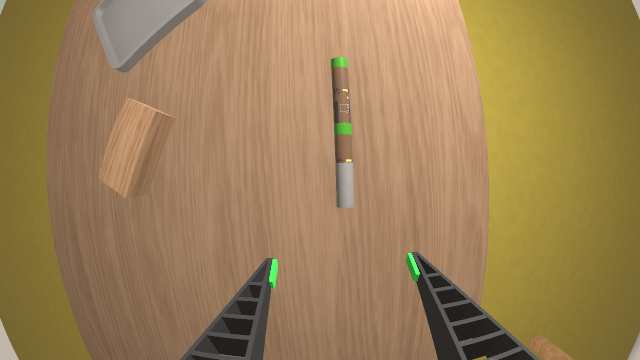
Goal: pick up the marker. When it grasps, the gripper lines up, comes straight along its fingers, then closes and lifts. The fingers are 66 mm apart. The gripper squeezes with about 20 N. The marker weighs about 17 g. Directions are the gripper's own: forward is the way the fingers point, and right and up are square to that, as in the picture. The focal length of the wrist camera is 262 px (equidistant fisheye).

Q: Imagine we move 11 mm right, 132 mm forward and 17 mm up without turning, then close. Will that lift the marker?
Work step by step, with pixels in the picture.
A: Open fingertips: (306, 143) and (377, 141)
Their height above the table: 8 mm
Way in: clear.
The fingers overlap it by 10 mm from their tips.
Width at the pads: 15 mm
Once gripped, the pads press on it head-on.
Weight: about 17 g
Center of mass: (342, 130)
The pads can hold that.
Answer: Yes.
